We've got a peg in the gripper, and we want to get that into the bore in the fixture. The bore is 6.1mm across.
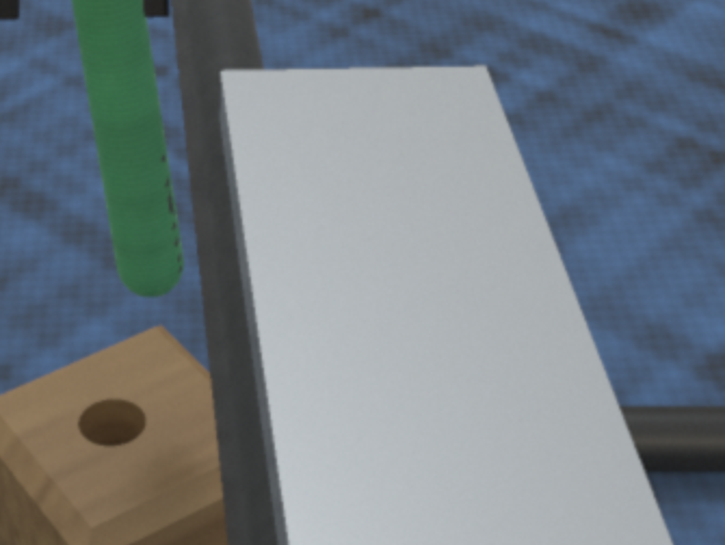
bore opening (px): (112, 422)
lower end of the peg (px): (154, 290)
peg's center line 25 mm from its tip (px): (113, 38)
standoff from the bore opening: 13 mm
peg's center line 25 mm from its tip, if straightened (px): (137, 38)
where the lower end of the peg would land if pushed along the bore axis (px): (163, 411)
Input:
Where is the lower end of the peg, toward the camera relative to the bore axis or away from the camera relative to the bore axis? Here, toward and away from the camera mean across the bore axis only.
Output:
away
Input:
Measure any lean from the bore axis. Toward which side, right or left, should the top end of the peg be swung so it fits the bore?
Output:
right
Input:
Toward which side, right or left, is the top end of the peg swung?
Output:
left
